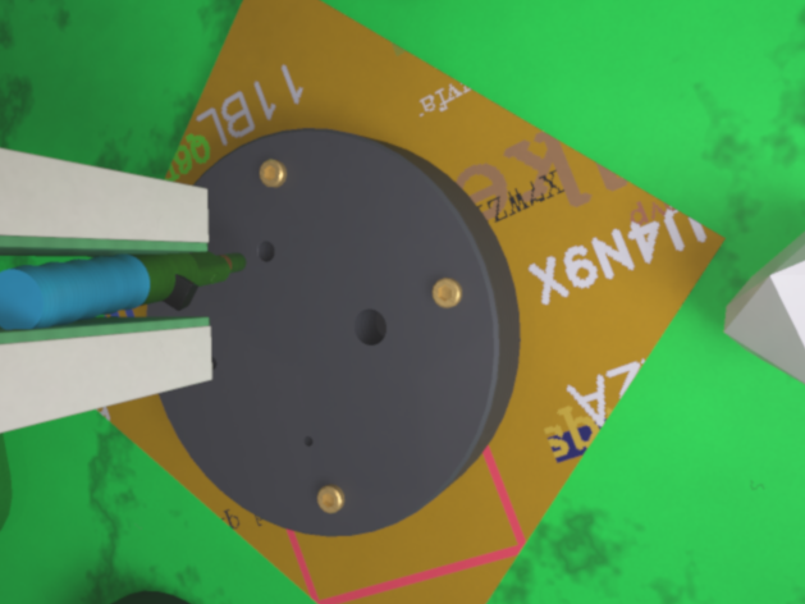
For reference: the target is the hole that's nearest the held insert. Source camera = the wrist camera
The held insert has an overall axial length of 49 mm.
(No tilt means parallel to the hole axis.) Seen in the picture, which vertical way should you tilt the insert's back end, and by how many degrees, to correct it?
Up, 3°
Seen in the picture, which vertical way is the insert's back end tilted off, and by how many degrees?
Down, 3°
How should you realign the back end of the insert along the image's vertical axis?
Tilt it up
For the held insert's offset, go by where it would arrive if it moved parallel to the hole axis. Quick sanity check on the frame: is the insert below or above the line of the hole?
Below
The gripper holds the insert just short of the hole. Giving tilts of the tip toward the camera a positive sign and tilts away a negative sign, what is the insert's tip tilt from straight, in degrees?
-10°
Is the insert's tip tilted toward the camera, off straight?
No.
